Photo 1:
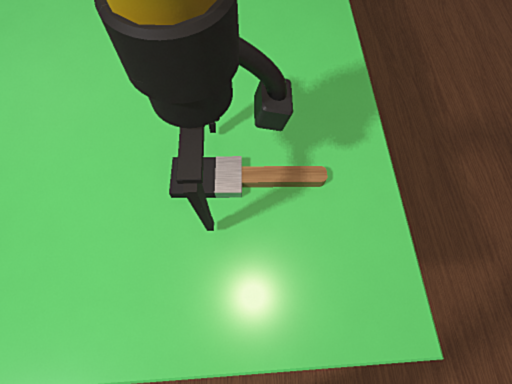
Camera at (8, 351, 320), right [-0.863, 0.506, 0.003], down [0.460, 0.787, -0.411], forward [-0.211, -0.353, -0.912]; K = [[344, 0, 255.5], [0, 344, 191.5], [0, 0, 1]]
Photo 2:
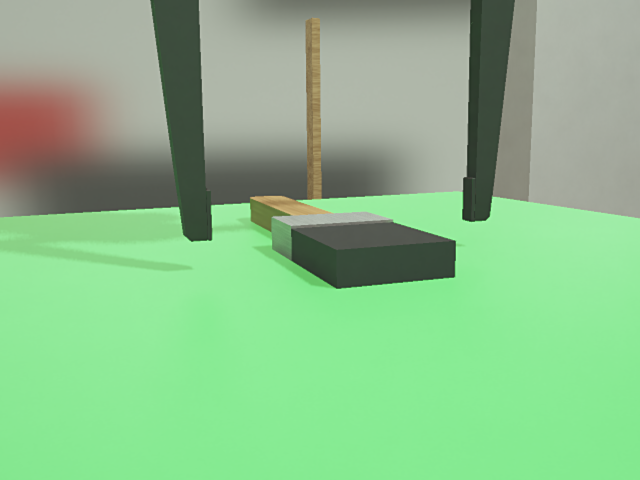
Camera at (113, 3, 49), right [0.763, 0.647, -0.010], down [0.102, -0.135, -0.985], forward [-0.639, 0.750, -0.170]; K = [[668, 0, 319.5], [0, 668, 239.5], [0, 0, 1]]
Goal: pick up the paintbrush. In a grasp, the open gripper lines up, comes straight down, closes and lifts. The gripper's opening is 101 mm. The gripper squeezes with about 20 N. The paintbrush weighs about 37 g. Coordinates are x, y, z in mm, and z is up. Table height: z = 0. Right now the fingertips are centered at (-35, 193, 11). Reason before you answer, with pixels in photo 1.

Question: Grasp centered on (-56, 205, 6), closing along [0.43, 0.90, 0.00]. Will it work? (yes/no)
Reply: Open fingertips: (233, 135) and (239, 224)
Their height above the table: 6 mm
Way in: clear.
The fingers overlap it by 7 mm from their tips.
Width at the pads: 40 mm
Once gripped, the pads press on it about 5° from head-on.
Weight: about 37 g
Center of mass: (237, 176), 1 mm horizontally from the middle of where it's gripped
The pads can hold that.
Answer: yes
